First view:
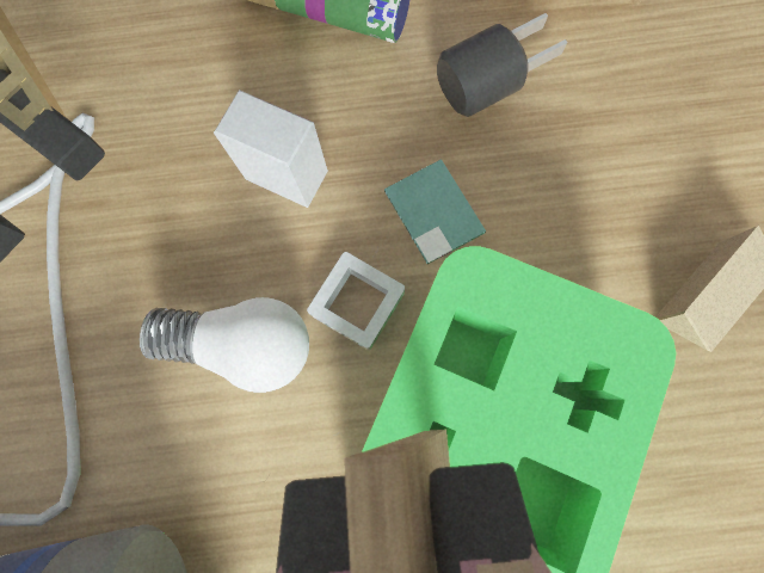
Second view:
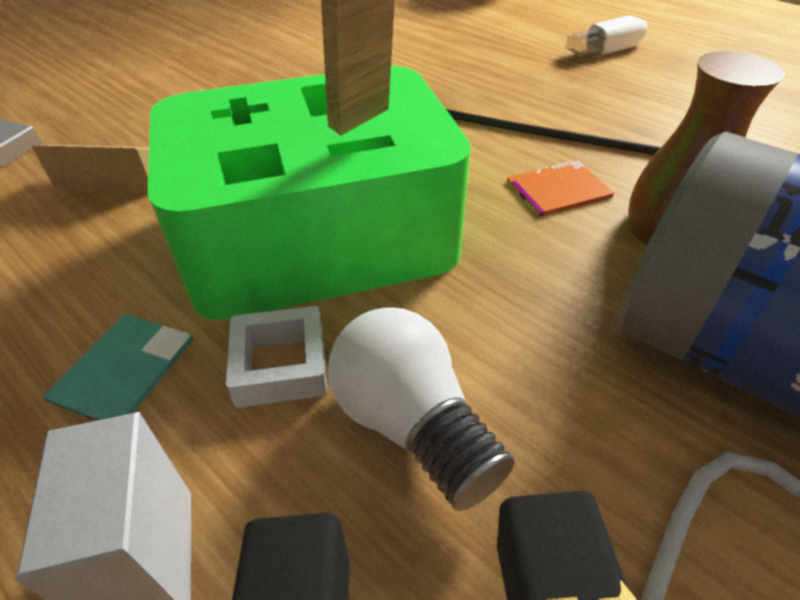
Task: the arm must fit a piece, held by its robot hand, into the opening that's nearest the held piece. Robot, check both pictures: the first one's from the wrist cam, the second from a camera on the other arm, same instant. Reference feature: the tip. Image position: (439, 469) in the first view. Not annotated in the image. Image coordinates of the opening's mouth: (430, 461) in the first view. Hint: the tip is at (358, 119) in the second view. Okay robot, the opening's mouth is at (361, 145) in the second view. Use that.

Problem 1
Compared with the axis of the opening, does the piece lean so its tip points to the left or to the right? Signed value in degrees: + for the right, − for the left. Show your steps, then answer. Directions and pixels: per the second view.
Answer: Tip at (358, 119)
20 mm back along its center line: (358, 51)
If it were straight, that would be at (353, 45)
The difference has a component of 4.7 px to the right
At about 4.03 px/mm, that's 4.7 / 4.03 = 1.2 mm
Its rear end leans asin(1.2 / 20) = 3° that way, so its tip points to the left
Answer: -3

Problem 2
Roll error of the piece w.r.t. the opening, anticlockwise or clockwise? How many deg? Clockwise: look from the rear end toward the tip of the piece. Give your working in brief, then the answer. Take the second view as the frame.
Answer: Across its tip, its midline runs from (336, 132) to (380, 107)
Matched to the opening, that would run from (329, 123) to (387, 115)
So it's rolled about 28° anticlockwise
Answer: 28° anticlockwise

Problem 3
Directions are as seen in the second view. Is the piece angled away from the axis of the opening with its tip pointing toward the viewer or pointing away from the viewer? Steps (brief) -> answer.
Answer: Tip at (358, 119)
20 mm back along its center line: (358, 51)
If it were straight, that would be at (353, 45)
The difference has a component of 5.0 px toward the viewer
At about 1.63 px/mm, that's 5.0 / 1.63 = 3.1 mm
Its rear end leans asin(3.1 / 20) = 9° that way, so its tip points away from the viewer
Answer: away
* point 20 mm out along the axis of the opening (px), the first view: (437, 474)
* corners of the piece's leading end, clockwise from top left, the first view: (427, 433), (443, 432), (451, 506), (434, 507)
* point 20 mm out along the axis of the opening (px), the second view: (356, 76)
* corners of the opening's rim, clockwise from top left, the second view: (326, 145), (389, 134), (396, 145), (330, 156)
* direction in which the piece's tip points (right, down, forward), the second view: [-0.06, 0.58, 0.81]
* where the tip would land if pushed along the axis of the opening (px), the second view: (360, 142)
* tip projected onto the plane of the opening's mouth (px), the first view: (436, 464)
